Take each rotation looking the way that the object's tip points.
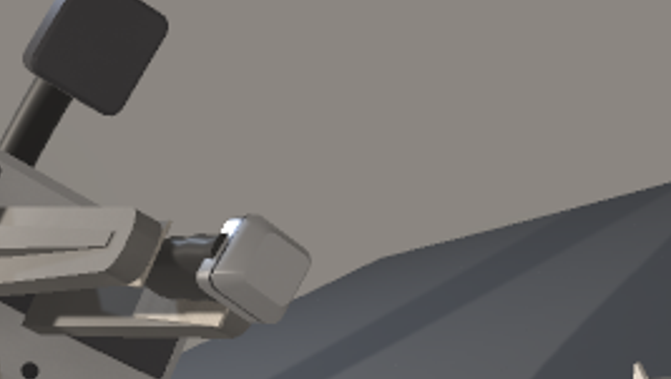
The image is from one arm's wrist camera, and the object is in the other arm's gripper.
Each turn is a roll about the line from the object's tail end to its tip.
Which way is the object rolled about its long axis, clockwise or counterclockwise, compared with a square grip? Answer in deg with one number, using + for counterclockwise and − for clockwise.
7
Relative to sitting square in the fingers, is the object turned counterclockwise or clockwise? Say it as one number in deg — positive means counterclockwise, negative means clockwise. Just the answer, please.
7
